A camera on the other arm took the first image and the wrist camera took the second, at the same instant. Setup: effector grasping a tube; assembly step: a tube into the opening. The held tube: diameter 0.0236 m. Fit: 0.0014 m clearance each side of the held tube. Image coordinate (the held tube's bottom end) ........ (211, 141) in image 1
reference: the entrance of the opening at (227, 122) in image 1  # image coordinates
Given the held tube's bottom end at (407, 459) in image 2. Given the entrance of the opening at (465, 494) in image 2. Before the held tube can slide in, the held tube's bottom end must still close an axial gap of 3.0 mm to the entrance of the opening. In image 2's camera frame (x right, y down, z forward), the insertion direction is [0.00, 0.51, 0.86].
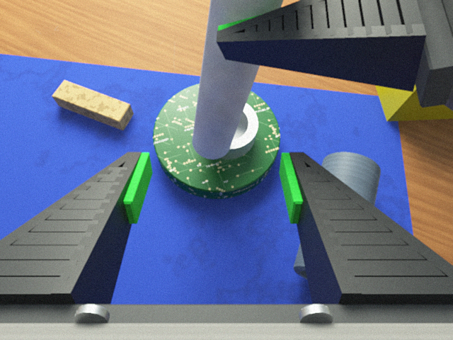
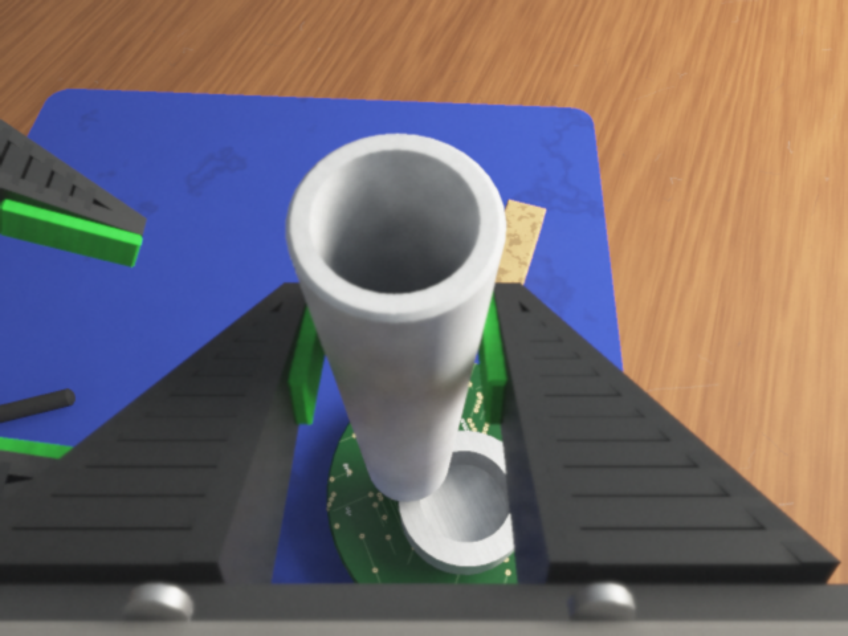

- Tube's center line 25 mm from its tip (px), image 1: (217, 119)
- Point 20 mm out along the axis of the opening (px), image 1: (229, 103)
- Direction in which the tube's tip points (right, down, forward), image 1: [-0.16, 0.41, 0.90]
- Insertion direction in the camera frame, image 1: [-0.04, 0.41, 0.91]
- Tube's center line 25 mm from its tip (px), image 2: (406, 439)
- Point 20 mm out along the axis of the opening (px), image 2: (470, 473)
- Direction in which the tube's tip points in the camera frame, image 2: [-0.01, 0.40, 0.91]
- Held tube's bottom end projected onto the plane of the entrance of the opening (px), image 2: (408, 463)
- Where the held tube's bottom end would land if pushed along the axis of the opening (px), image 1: (211, 144)
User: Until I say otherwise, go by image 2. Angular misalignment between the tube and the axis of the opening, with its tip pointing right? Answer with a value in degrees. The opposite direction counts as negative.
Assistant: -1
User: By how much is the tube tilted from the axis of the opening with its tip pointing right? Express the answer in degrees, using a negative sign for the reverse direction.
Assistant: -1
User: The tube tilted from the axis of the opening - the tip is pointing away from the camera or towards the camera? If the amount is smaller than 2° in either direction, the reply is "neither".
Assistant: Away
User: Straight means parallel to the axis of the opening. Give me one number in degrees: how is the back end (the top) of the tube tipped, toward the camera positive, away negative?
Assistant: +7°
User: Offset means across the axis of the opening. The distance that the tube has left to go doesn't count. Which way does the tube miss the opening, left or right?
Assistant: left
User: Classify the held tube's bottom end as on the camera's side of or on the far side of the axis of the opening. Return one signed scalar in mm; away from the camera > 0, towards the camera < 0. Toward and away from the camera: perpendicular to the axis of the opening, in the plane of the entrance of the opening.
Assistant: 8.0
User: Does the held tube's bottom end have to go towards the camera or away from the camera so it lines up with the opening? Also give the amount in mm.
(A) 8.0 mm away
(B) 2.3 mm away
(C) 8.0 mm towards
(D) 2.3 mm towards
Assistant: C
